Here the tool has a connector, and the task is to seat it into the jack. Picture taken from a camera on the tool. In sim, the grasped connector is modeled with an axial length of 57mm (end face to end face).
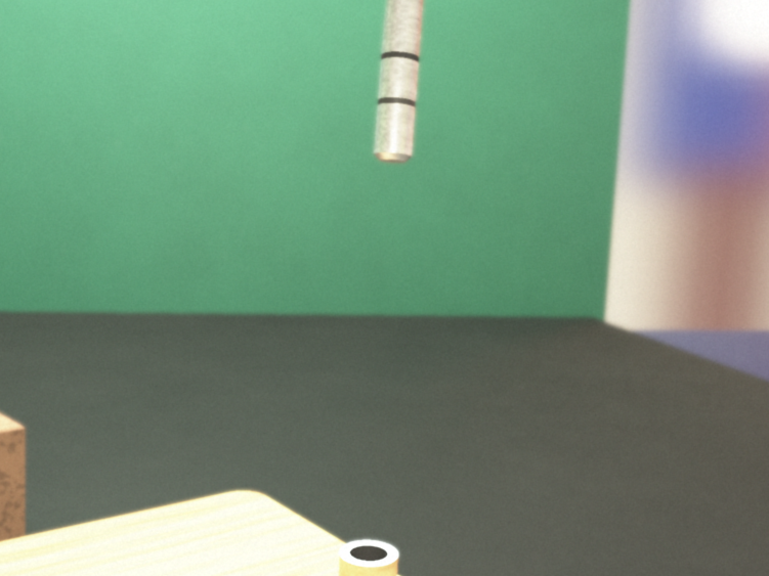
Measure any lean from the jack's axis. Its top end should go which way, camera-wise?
Toward the camera.

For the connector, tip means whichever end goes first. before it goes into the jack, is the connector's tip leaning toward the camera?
yes

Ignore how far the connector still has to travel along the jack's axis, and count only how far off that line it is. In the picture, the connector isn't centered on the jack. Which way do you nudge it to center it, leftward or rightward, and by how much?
Leftward, 1 mm

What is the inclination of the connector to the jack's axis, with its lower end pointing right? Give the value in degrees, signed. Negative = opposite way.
-1

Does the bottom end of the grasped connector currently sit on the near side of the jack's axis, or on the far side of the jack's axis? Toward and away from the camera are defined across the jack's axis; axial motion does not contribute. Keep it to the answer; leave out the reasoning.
far side

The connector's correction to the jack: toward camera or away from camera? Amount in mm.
Toward camera, 3 mm.
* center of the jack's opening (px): (368, 553)
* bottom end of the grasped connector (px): (392, 161)
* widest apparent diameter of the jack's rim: 39 px
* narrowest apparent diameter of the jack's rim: 17 px
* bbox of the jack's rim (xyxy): [349, 545, 388, 561]
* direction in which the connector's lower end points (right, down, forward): [-0.07, 1.00, -0.01]
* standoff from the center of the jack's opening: 67 mm
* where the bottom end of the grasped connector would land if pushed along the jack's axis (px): (373, 547)
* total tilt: 7 degrees
